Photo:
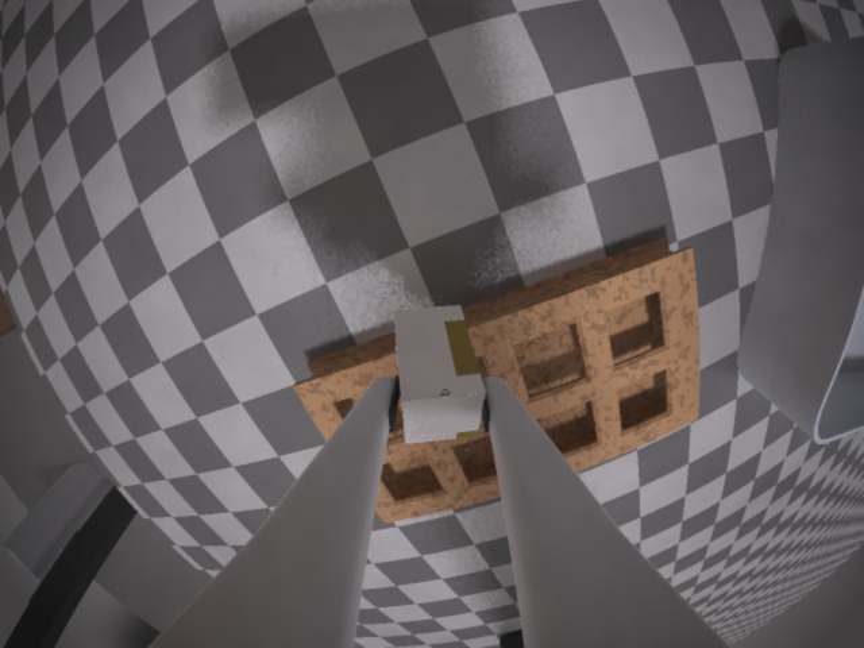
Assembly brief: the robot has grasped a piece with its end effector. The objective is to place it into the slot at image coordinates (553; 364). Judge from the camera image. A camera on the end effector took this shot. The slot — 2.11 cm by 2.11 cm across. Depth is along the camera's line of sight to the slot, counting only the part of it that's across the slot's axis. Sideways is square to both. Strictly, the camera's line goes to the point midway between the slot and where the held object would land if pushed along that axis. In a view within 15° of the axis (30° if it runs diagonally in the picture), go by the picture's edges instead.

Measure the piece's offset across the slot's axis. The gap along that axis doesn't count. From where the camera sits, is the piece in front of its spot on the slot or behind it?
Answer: in front
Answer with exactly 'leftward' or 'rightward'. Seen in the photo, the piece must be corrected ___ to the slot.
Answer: rightward
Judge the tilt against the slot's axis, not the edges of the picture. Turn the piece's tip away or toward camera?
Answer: away
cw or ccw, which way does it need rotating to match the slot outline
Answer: ccw
